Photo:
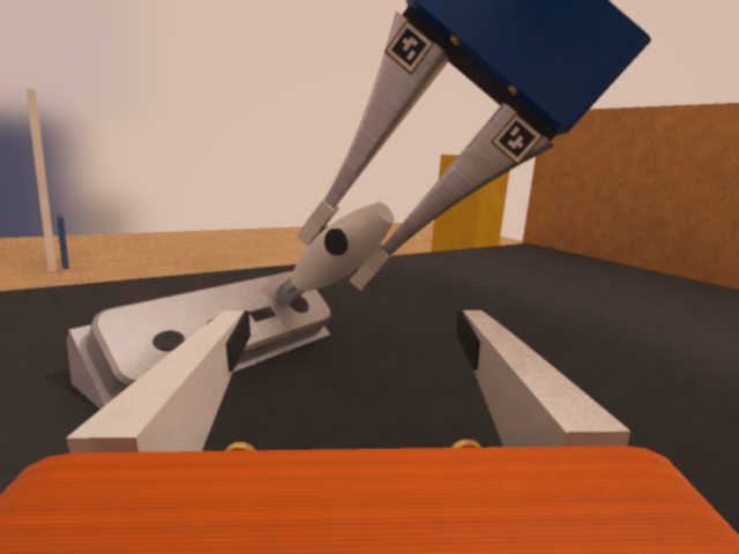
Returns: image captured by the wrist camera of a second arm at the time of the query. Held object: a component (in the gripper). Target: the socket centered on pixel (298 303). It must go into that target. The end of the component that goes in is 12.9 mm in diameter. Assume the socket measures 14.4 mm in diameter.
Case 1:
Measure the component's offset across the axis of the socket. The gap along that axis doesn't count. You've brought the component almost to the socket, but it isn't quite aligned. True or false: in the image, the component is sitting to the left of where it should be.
True
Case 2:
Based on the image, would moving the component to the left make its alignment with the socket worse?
Yes
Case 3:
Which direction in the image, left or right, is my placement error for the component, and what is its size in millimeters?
Left, 10.2 mm
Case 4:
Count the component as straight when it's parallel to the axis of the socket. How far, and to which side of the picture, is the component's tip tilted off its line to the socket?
11° to the left
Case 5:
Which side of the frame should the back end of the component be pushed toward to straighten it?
Left
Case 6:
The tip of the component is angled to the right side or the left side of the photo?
It is angled to the left side.
